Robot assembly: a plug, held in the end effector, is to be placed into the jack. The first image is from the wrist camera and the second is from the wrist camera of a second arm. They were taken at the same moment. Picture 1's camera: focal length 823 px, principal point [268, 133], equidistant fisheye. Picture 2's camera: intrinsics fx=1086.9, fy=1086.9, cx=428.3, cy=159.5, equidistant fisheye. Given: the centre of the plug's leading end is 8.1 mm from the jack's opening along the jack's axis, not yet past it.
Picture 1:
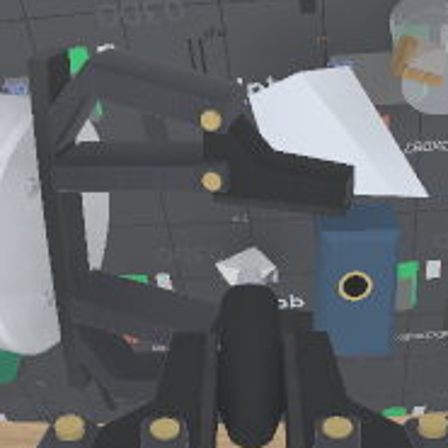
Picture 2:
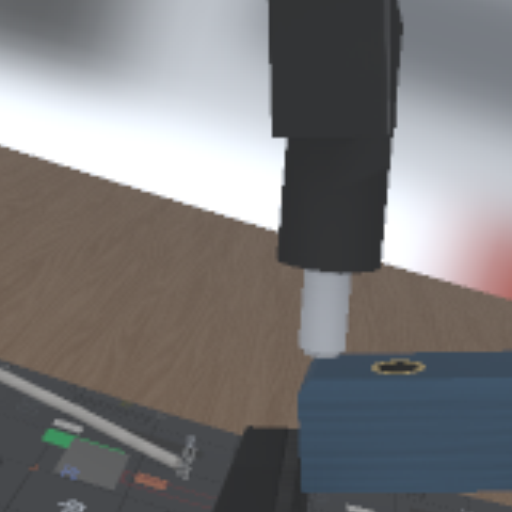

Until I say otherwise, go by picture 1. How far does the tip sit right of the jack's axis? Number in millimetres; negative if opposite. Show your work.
Tip at [249, 274], jack at [355, 286]
Gap along the axis ≈ 8.1 mm
Pushed straight in, it lands at [249, 256]
Its miss has a component of 101.6 px left
Scale that way ≈ 4.4 px/mm
Offset = 101.6 / 4.4 = 23.1 mm
=> -23.1

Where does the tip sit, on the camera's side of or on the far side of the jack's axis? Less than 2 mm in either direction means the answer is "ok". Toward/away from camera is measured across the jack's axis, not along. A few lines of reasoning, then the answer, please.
Picture 1: tip at [249, 274], jack at [355, 286]
Picture 2: tip at [321, 354], jack at [398, 367]
Let g be the gap along the axis, d the offset away from picture 1's camera, and s the offset to the right in picture 1
s ≈ -23.1 mm
In picture 1 it looks -7.4 mm out along the axis: 0.53 g + 0.84 d + 0.1 s = -7.4
In picture 2 it looks 1.7 mm out along the axis: 0.97 g + 0.02 d + 0.25 s = 1.7
Solving: g = 7.9 mm, d = -11.1 mm
=> Camera's side

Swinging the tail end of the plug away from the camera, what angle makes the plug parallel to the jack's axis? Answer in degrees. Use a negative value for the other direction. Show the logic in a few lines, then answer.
Tip at [249, 274]
30 mm back along its center line: [250, 370]
If it were straight, that would be at [250, 357]
The difference has a component of 13.9 px away from the camera
At about 4.31 px/mm, that's 13.9 / 4.31 = 3.2 mm
Its tail end leans asin(3.2 / 30) = 6° that way, so its tip points towards the camera
=> -6
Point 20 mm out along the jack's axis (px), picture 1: [366, 335]
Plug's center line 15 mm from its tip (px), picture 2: [331, 229]
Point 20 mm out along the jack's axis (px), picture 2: [395, 227]
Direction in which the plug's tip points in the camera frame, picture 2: [-0.09, 0.99, 0.06]
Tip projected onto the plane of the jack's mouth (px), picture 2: [323, 418]

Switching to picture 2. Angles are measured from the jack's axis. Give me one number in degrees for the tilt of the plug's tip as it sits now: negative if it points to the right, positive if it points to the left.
+6°

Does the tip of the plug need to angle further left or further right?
Further right

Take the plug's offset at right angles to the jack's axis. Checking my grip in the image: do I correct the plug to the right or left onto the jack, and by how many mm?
Right, 9.9 mm
